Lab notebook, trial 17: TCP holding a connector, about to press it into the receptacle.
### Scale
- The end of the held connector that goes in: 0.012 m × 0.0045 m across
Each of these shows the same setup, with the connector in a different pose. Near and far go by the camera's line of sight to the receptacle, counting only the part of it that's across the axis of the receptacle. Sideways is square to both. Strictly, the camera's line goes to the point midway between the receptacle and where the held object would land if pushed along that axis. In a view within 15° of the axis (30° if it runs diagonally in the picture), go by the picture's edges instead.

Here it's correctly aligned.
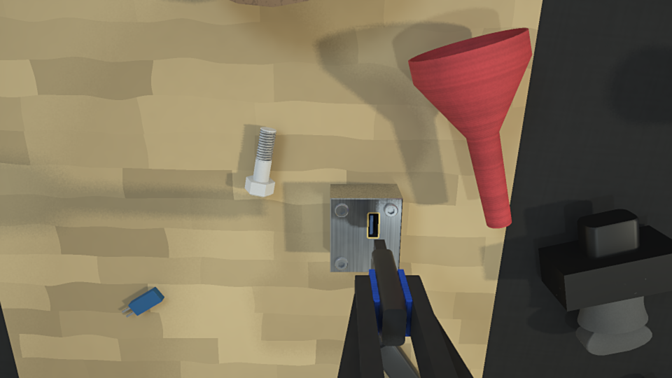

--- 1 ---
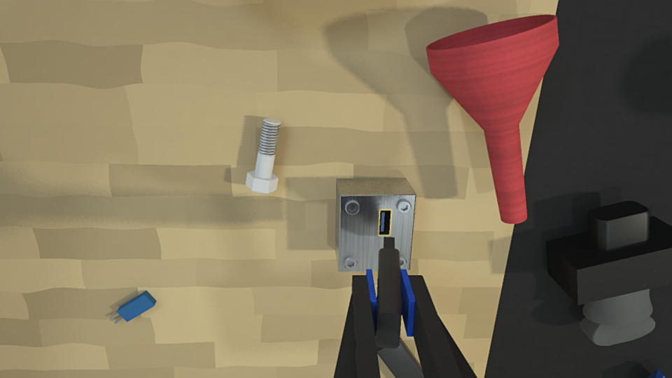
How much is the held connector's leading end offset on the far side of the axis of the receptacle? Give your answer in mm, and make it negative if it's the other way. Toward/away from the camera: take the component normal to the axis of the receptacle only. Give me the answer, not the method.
2.8
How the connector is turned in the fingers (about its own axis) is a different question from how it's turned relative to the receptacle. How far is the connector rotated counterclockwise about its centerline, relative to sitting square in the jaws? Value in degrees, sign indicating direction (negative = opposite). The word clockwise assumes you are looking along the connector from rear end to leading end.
0
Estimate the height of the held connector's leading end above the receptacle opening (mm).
18.4

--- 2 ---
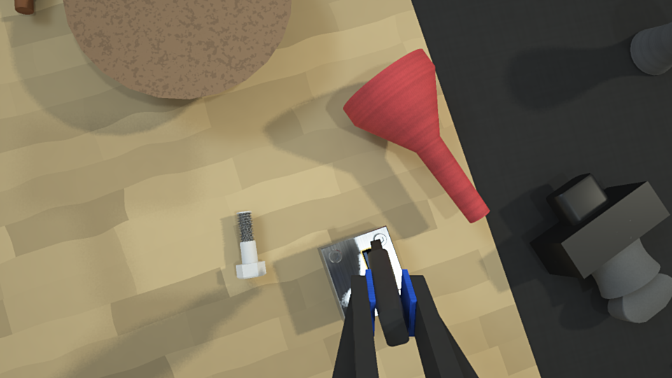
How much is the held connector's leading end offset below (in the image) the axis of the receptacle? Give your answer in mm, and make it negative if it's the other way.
-5.4
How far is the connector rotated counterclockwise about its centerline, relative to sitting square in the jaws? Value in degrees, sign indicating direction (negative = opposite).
17
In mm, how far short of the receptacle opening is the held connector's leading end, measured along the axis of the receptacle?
Unclear when looking along the axis: about 20 to 43 mm. A side view would help.
